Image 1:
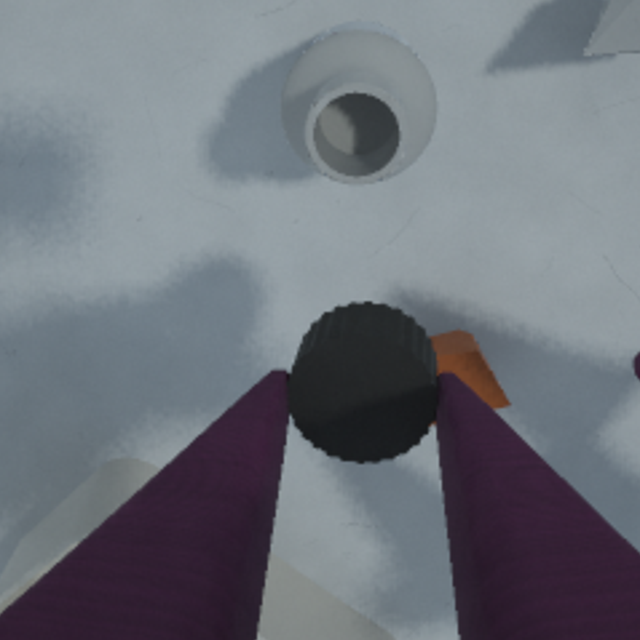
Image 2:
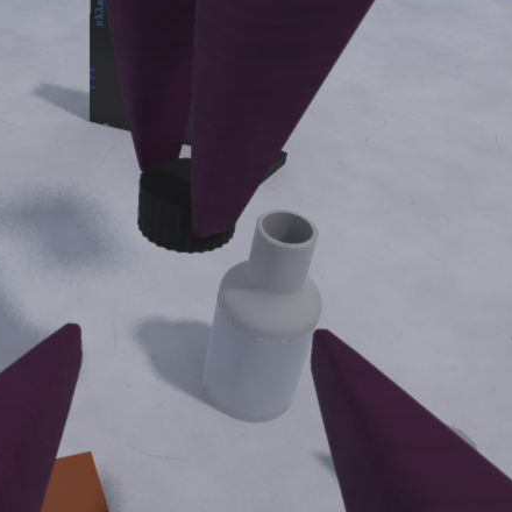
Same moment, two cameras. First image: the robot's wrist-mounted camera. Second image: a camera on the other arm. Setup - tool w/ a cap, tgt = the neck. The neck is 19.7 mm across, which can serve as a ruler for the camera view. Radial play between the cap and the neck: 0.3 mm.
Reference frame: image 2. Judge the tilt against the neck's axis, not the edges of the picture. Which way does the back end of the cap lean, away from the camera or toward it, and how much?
Away from the camera, 4 degrees.

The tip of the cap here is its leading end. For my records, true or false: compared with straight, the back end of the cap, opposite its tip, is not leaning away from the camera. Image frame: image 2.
False

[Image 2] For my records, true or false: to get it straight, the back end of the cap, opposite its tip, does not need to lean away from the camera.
True

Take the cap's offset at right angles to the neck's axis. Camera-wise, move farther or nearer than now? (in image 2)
Farther

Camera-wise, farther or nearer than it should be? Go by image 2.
Nearer

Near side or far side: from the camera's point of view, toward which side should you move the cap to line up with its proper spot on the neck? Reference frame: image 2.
Far side

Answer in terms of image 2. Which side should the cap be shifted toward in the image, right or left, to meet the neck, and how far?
Right, 28.7 mm

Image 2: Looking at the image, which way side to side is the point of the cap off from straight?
Right

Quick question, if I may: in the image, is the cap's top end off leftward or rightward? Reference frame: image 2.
It is off 2° leftward.
